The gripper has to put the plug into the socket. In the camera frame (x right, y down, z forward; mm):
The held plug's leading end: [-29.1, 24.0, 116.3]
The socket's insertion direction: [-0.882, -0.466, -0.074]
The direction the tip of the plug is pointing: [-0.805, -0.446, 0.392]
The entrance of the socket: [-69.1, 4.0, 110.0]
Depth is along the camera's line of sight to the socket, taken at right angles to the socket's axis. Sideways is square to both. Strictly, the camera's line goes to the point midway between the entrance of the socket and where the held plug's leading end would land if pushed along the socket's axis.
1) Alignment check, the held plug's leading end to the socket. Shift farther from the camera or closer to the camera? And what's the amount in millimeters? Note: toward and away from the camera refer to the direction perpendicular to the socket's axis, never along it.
closer, 2.5 mm
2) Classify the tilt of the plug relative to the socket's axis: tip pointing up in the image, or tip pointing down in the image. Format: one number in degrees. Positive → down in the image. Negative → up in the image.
-9
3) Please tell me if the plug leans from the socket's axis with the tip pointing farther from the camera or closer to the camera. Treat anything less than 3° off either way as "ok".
farther
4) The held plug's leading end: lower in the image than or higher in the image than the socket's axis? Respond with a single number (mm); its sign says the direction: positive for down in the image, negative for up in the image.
-1.9
